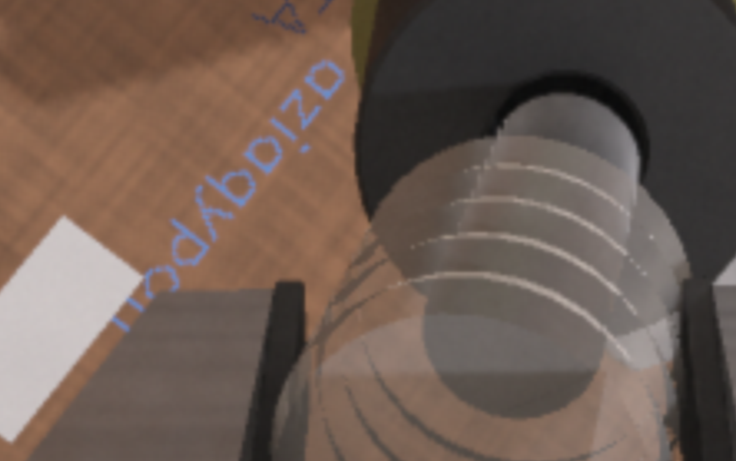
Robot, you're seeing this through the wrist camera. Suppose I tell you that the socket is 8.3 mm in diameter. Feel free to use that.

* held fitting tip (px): x=565, y=164
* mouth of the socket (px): x=564, y=151
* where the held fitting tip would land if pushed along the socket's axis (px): x=564, y=148

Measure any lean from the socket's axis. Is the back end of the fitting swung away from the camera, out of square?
No

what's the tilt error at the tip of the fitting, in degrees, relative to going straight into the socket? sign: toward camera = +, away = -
-2°

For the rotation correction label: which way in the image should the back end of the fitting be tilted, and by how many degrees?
Right, 9°

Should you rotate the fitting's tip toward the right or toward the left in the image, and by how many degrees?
Toward the left, 9°
